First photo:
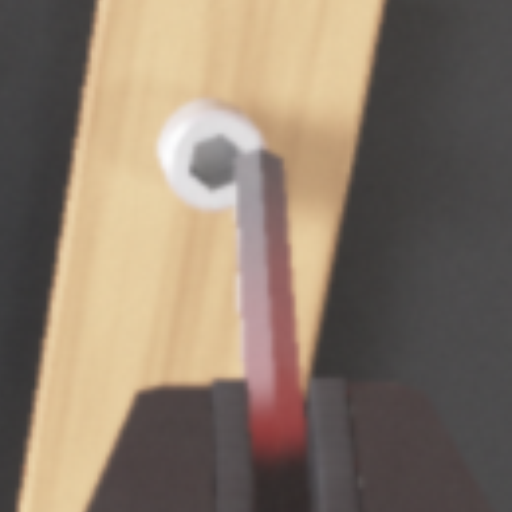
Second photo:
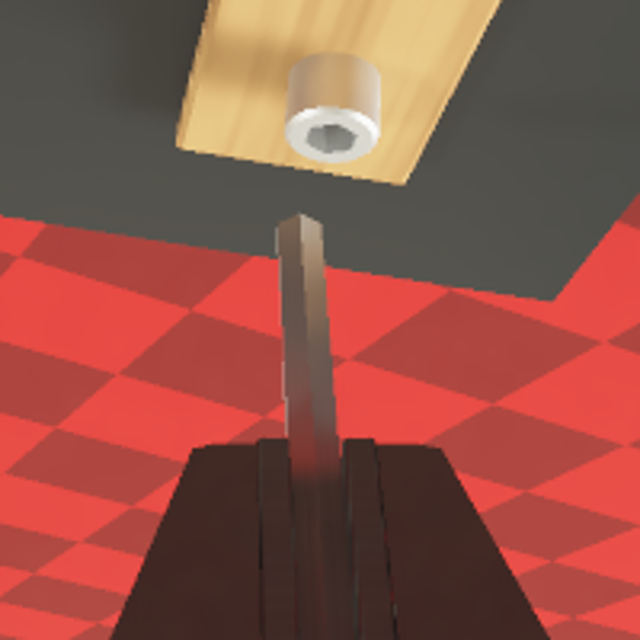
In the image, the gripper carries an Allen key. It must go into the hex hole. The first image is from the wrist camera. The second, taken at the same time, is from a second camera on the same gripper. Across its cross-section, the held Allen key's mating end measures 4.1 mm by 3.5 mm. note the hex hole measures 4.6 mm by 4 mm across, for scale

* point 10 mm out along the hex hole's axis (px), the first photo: [231, 191]
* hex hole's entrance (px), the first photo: [216, 162]
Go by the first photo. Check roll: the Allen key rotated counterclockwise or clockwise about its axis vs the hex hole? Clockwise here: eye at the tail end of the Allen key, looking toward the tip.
counterclockwise
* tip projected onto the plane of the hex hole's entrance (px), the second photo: [305, 146]
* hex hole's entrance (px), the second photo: [330, 138]
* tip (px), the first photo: [258, 168]
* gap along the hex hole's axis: 8.4 mm
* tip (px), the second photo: [298, 232]
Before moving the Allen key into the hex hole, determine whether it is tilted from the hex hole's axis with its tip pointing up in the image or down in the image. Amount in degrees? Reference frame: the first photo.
24 deg up
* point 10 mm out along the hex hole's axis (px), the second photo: [324, 242]
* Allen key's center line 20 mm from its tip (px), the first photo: [269, 354]
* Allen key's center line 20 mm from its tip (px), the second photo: [308, 392]
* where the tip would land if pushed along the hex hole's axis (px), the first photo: [244, 145]
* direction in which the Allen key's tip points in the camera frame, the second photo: [0.00, -0.65, 0.76]
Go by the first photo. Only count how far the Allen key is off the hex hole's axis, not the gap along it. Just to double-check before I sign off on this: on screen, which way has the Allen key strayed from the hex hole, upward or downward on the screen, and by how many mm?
Upward, 1.3 mm
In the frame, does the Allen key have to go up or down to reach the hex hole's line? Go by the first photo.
It has to go down in the frame.
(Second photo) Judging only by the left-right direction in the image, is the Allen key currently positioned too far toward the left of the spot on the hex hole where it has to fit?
Yes
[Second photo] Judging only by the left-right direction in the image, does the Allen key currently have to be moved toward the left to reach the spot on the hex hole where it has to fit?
No
